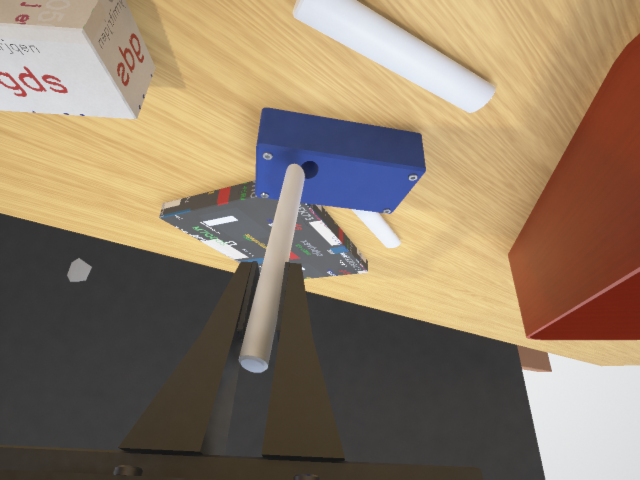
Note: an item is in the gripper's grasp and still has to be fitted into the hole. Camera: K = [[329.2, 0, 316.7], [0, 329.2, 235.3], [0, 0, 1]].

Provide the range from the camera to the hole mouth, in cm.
16.4 cm
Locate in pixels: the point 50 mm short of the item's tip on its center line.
(275, 264)
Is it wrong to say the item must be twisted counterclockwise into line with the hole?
Yes
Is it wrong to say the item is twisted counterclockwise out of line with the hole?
No
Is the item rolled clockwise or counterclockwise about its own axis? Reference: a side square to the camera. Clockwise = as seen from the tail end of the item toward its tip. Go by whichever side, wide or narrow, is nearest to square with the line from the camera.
Counterclockwise
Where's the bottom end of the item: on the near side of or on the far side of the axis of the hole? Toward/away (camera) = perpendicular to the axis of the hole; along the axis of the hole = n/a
Near side
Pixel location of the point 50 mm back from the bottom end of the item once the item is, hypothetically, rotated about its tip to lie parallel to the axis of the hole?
(287, 278)
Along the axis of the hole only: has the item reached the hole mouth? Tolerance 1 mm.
No
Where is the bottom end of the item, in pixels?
(295, 174)
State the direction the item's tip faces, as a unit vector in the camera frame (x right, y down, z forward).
[0.11, -0.78, 0.62]
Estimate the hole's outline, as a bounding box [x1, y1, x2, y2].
[299, 160, 318, 178]
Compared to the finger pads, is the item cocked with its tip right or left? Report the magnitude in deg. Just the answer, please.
Right, 4°
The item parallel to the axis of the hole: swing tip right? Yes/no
No
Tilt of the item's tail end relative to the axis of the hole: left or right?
Left
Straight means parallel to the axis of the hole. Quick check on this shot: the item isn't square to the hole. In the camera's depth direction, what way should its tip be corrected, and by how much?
Toward the camera, 13°
